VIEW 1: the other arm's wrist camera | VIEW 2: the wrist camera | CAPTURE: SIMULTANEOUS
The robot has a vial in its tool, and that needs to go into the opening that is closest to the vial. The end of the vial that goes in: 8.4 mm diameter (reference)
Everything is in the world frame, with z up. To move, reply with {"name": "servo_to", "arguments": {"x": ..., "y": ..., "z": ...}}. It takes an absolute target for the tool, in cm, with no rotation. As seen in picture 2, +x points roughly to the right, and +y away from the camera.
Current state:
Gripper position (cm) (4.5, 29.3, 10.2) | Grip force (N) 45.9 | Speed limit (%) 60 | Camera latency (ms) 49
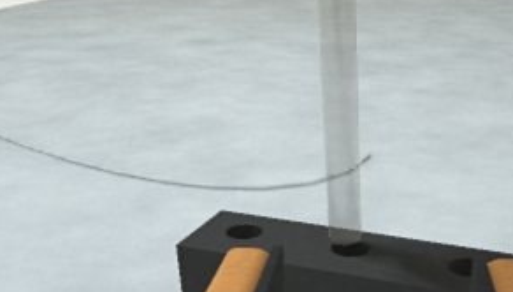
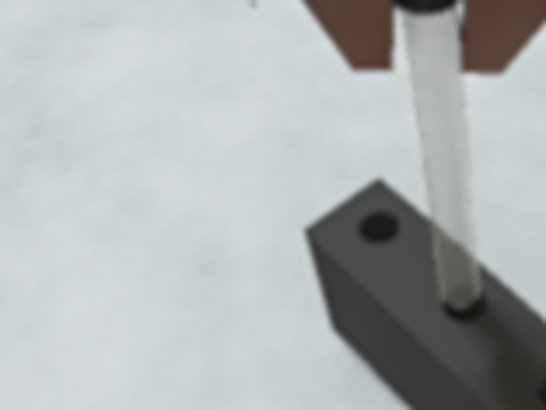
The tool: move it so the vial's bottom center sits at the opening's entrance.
{"name": "servo_to", "arguments": {"x": 4.6, "y": 29.2, "z": 10.0}}

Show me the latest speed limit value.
60%
